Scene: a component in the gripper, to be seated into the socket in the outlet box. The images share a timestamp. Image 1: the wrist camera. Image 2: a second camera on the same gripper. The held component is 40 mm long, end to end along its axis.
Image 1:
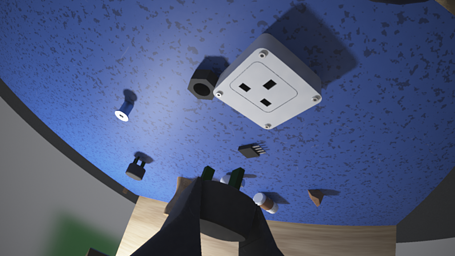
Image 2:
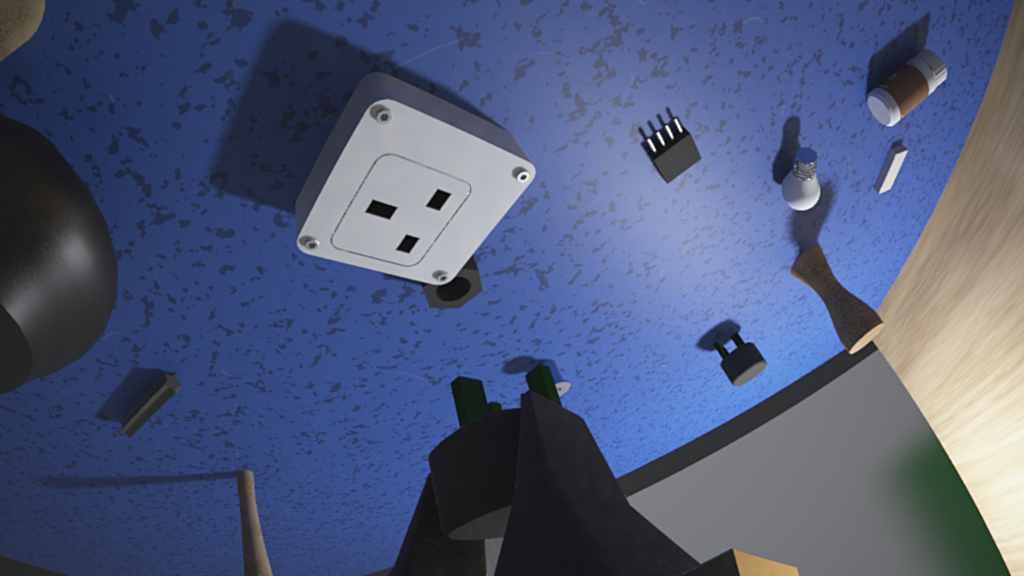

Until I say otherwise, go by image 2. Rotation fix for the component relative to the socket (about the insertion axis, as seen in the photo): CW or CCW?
CCW

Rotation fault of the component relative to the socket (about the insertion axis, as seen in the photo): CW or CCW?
CW

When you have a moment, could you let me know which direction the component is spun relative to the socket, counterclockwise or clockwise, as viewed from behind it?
Clockwise

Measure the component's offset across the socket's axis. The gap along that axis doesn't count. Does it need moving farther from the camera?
No.

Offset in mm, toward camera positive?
-9.5 mm

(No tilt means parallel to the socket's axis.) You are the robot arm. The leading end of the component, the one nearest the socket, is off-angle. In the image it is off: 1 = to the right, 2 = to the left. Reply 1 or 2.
1

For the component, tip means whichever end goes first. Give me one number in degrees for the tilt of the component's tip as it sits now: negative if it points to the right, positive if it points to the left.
-6°

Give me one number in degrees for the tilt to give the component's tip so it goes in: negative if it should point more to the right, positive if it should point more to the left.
+6°

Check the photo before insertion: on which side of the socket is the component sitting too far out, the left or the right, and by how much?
The right, 9.1 mm
